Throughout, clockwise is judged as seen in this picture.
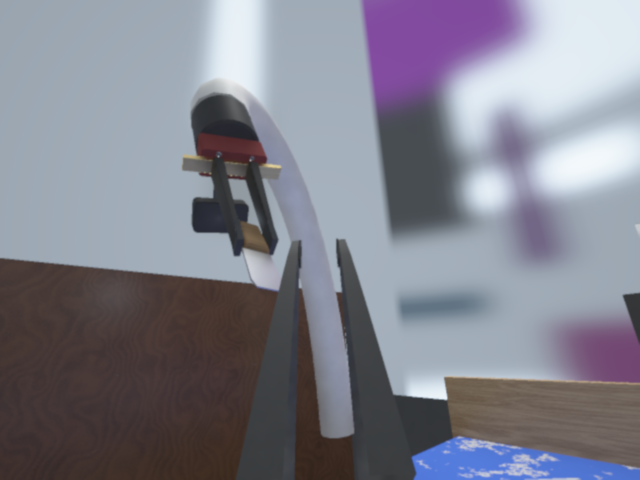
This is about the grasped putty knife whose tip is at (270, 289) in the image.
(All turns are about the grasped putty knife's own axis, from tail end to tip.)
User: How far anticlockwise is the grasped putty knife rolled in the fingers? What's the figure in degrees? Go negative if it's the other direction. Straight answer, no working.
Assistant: -13.2

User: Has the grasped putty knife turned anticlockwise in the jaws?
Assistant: No
